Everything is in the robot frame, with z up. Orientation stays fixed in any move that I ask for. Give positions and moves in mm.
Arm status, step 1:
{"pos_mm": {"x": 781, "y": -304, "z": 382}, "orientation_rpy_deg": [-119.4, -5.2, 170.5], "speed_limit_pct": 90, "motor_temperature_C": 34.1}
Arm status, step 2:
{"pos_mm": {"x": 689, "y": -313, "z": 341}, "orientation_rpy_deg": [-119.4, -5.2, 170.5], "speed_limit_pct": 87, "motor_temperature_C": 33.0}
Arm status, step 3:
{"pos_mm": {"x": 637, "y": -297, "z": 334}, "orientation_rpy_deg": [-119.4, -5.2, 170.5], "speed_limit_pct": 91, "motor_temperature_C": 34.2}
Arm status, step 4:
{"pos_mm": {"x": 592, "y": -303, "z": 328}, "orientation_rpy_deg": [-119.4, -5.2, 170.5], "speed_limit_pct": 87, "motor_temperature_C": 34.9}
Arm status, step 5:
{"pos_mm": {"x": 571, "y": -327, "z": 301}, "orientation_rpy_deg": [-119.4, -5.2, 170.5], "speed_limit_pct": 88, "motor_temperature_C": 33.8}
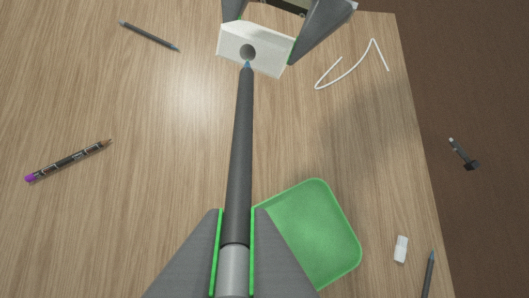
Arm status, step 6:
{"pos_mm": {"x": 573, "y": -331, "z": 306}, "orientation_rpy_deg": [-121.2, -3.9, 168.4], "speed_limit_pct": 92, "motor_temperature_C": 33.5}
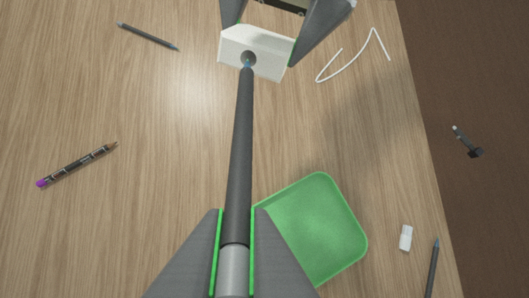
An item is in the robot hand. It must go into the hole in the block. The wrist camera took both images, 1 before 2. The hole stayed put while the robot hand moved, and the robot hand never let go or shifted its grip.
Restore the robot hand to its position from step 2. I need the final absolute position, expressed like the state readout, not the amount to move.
{"x": 689, "y": -313, "z": 341}
